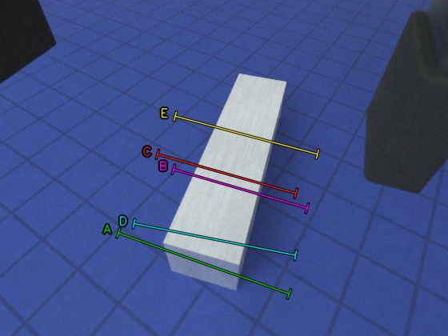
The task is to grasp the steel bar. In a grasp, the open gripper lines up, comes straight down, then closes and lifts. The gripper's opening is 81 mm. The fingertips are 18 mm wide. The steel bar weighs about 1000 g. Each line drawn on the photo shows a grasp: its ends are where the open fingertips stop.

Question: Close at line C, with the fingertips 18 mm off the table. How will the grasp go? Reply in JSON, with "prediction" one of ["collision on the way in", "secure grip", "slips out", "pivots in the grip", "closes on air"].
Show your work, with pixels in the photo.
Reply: Open fingertips: (157, 154) and (295, 193)
Way in: clear.
The fingers overlap it by 13 mm from their tips.
Width at the pads: 32 mm
Once gripped, the pads press on it head-on.
Weight: about 1000 g
Center of mass: (238, 161), 13 mm horizontally from the middle of where it's gripped
The pads can hold that.
Answer: {"prediction": "secure grip"}
